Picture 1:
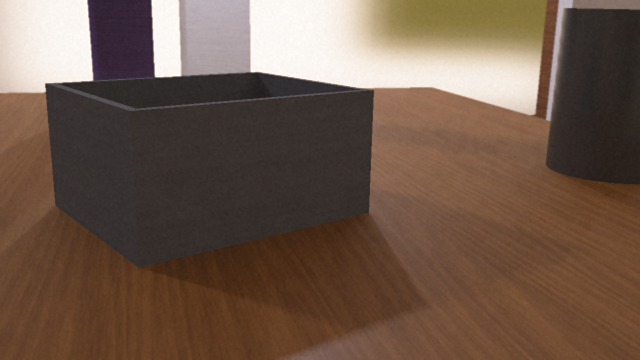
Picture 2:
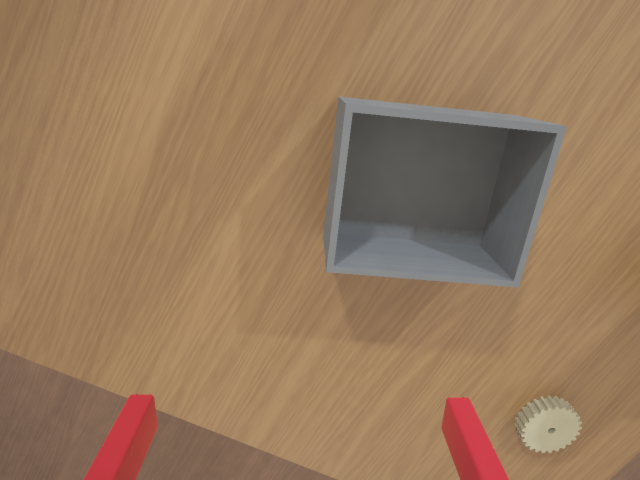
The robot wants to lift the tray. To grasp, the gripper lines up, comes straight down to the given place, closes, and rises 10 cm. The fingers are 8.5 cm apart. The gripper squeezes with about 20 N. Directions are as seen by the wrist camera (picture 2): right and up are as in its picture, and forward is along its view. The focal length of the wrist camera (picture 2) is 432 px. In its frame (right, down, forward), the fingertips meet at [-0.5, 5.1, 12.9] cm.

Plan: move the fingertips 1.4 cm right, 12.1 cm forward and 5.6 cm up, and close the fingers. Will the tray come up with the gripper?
Yes.

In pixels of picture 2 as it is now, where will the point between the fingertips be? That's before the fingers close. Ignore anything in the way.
[335, 231]
